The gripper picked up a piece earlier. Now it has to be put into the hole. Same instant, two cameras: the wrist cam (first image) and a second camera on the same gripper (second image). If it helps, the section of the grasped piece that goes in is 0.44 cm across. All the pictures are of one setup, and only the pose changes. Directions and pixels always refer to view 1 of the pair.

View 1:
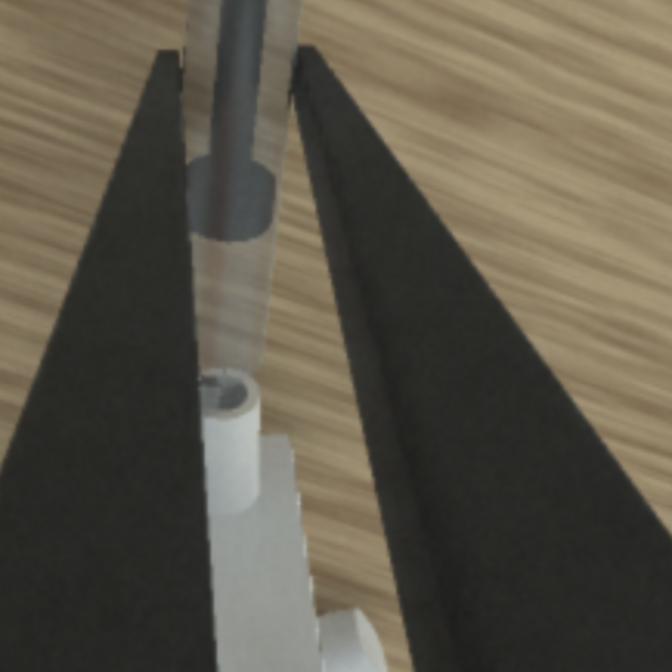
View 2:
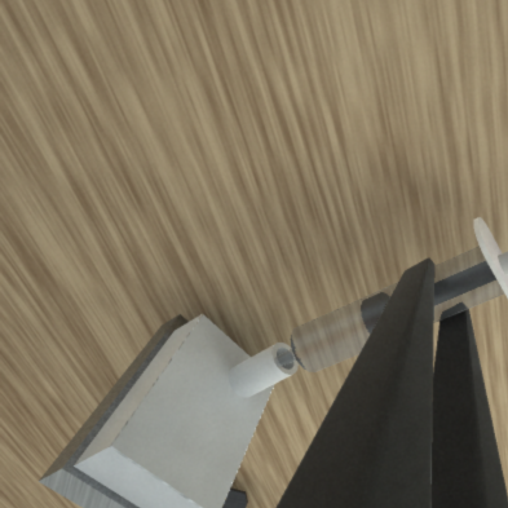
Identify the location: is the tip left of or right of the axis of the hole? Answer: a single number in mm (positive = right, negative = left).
-2.6
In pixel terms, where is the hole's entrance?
(223, 392)

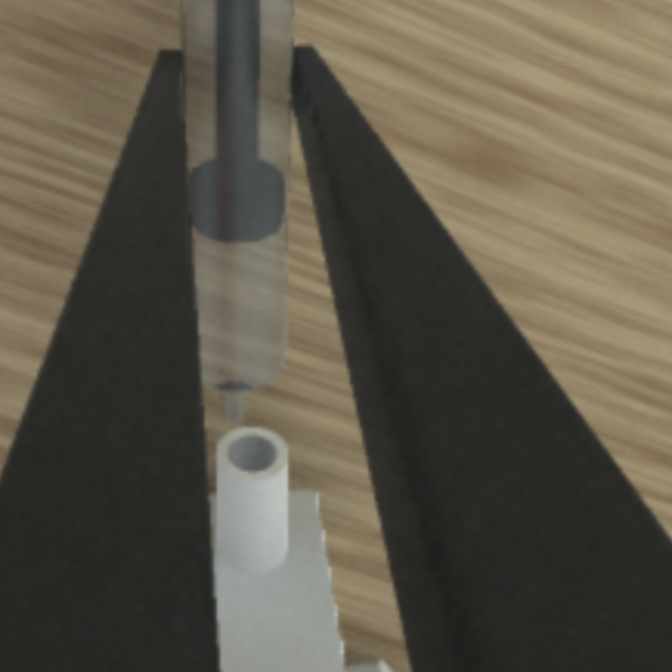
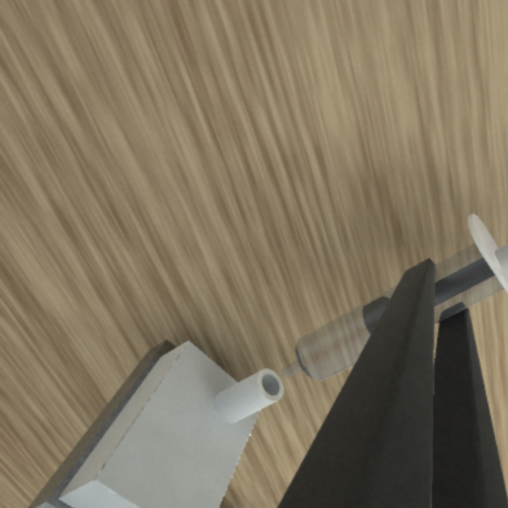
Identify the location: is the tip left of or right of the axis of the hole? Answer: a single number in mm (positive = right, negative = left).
-3.0
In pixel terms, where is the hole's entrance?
(252, 453)

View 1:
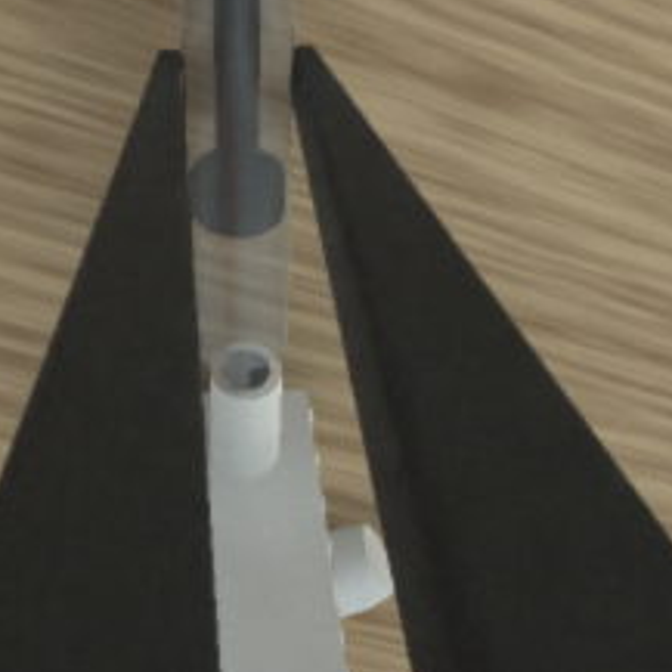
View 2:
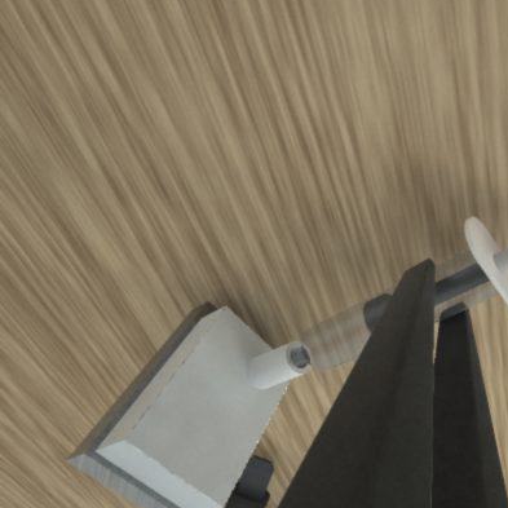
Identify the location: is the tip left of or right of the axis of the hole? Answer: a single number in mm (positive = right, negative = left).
-1.3
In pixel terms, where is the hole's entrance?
(245, 369)
